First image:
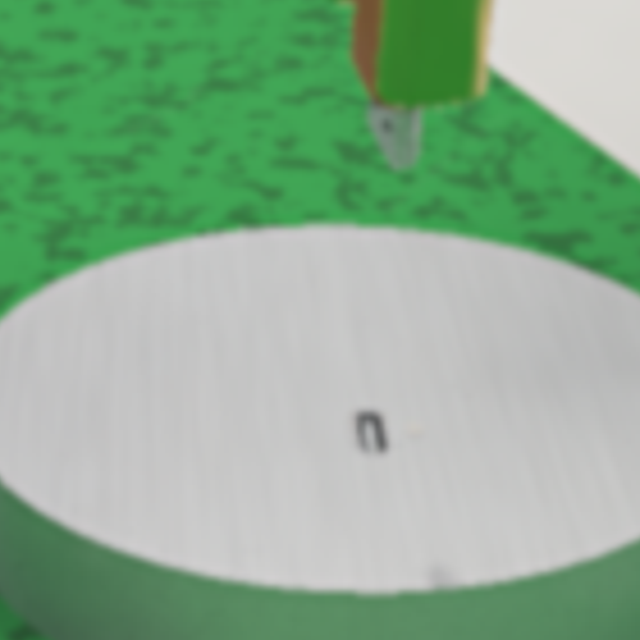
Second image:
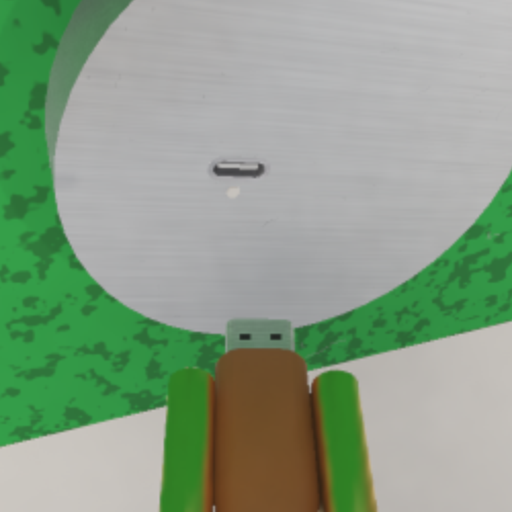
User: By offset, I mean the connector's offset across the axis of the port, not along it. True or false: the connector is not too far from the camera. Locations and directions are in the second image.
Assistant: True

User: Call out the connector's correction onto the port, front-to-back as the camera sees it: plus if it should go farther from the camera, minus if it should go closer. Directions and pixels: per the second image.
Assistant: +3.4 mm

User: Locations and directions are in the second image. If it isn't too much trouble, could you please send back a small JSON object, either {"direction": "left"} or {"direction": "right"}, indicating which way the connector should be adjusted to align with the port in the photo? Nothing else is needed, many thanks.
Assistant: {"direction": "right"}

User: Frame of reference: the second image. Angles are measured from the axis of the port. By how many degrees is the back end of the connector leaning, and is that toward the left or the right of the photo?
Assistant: 13°, toward the left.

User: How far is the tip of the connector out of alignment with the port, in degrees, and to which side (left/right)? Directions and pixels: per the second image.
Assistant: 13 degrees, right

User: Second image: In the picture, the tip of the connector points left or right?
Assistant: right

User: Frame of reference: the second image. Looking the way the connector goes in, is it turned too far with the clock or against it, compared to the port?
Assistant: Against it

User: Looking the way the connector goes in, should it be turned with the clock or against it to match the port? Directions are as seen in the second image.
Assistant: With it

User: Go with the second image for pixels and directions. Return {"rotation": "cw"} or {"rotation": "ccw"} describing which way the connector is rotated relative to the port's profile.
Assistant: {"rotation": "ccw"}

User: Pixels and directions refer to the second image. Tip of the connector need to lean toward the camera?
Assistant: Yes

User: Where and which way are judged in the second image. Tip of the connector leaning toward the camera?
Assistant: No

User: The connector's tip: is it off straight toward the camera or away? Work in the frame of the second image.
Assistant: Away, by 8°.
